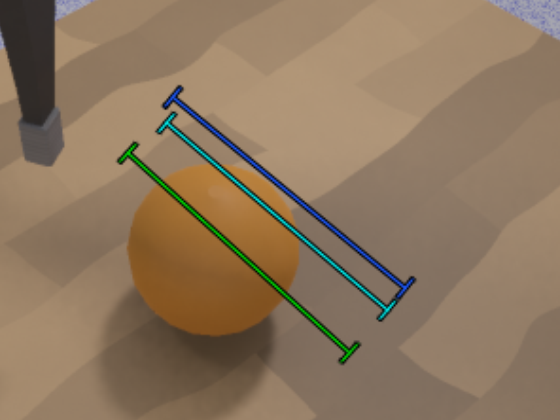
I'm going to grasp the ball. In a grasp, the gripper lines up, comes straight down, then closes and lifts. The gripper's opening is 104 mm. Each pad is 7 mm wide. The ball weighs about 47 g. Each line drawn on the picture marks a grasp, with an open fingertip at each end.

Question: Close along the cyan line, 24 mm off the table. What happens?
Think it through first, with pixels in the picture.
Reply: Open fingertips: (166, 122) and (387, 310)
Way in: clear.
The fingers overlap it by 16 mm from their tips.
They only catch its edge, so the first finger pushes it aside.
Answer: A finger catches its edge, and pushes it aside.
